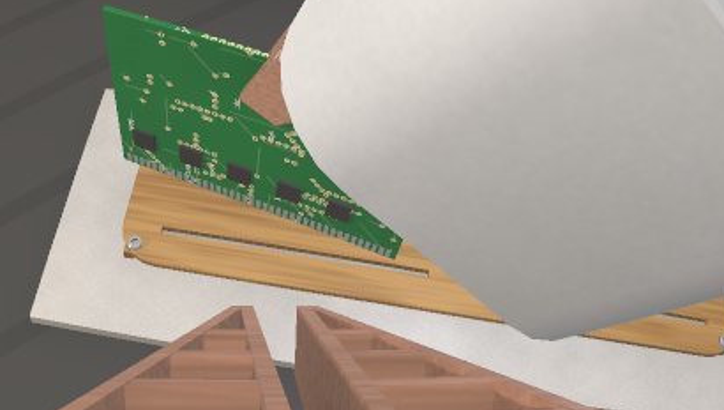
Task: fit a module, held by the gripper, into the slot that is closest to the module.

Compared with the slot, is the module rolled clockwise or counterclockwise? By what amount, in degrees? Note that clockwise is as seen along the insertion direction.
Clockwise, 14°
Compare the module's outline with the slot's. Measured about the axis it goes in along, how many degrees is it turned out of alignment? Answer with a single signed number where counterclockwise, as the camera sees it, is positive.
-14 degrees
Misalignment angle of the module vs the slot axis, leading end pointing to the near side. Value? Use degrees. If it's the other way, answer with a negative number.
0
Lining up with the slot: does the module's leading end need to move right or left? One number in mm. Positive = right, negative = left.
14
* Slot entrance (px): x=296, y=251
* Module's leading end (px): x=256, y=205
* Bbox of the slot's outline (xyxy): [164, 226, 425, 276]
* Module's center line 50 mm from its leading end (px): x=267, y=80
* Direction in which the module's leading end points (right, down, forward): [0.00, 0.49, 0.87]
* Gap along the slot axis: 21 mm
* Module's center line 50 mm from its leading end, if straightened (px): x=270, y=81
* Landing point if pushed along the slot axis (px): x=251, y=243
